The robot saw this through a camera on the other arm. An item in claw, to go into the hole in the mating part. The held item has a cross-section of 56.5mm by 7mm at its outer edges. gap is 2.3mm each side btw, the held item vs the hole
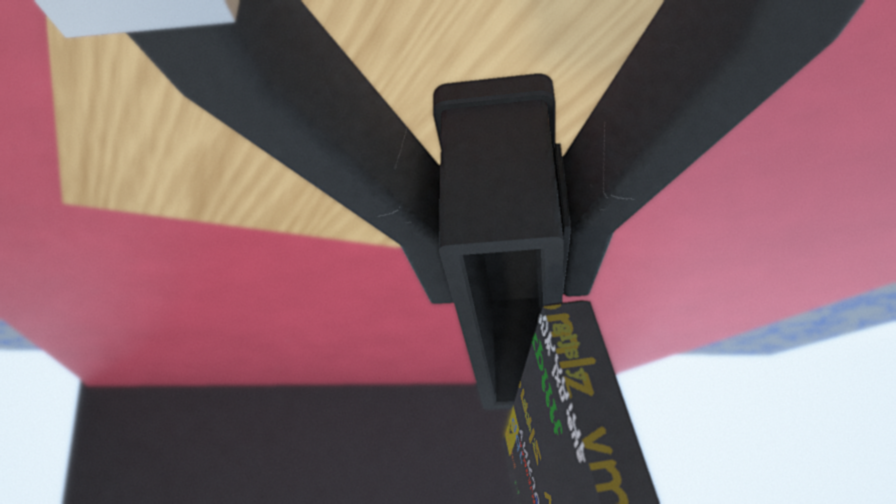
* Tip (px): (536, 381)
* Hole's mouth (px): (513, 344)
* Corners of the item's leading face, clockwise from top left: (546, 302), (582, 297), (529, 434), (505, 437)
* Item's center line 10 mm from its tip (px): (550, 435)
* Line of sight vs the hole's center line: 64°
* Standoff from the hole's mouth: 8 mm
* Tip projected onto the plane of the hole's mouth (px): (533, 342)
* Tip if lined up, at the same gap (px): (516, 383)
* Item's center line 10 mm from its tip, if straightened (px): (540, 437)

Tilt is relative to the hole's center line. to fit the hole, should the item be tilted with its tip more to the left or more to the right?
right

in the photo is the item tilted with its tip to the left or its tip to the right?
left

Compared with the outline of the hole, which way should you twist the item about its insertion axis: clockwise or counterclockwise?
Twist it counterclockwise.

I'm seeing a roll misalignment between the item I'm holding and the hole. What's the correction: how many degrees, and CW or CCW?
10° CCW

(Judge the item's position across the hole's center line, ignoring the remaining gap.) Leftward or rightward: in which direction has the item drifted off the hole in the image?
Rightward

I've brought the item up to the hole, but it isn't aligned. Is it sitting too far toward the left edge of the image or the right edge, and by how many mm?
The right edge, 4 mm
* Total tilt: 10°
